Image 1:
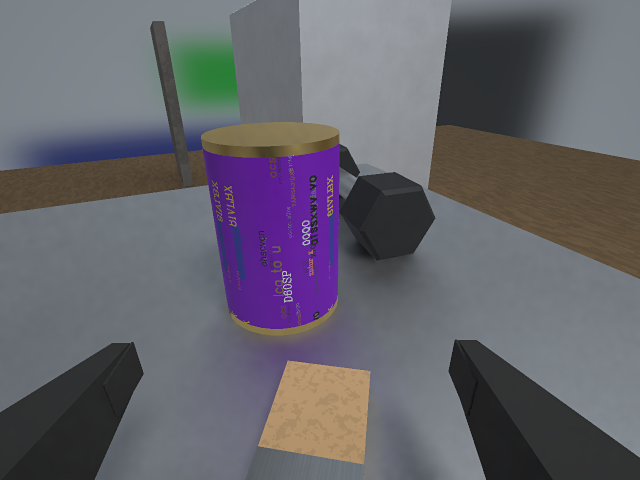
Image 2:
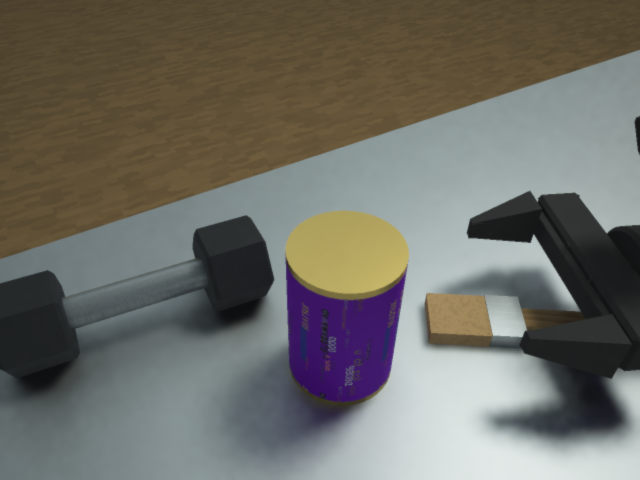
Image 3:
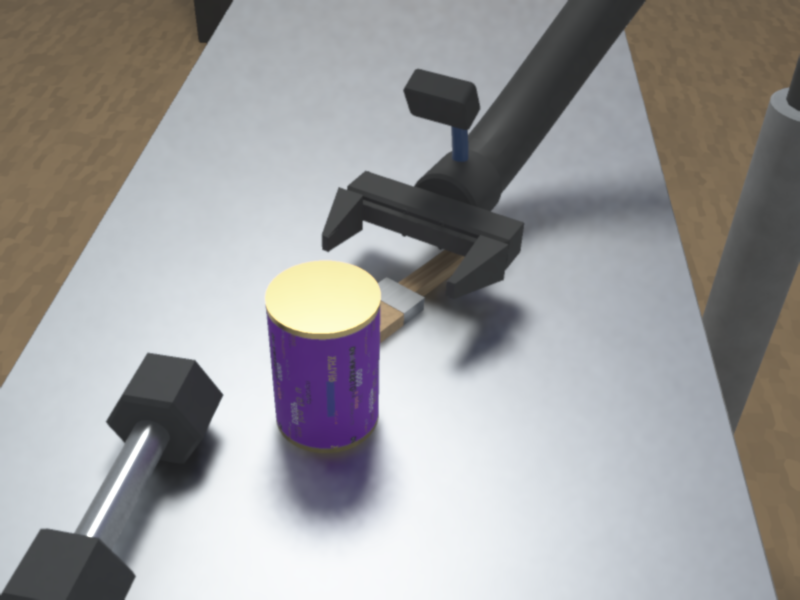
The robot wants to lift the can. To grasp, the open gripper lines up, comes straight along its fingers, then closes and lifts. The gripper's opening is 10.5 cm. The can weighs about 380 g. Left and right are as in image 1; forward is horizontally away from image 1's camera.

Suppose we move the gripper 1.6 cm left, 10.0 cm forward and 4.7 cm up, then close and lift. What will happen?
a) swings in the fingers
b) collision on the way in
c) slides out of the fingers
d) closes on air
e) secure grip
e

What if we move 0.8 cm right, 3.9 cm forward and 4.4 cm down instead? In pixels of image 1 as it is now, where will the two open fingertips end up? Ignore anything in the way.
(213, 365) and (427, 363)

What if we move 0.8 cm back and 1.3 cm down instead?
(137, 403) and (453, 401)

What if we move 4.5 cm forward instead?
(184, 283) and (418, 281)

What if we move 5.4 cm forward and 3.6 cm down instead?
(203, 331) and (406, 329)

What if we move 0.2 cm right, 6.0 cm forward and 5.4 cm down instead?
(215, 348) and (404, 347)

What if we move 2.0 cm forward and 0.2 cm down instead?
(164, 323) and (432, 321)

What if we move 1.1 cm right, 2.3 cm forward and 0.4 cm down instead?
(195, 323) and (459, 321)

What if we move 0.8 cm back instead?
(127, 377) and (460, 375)
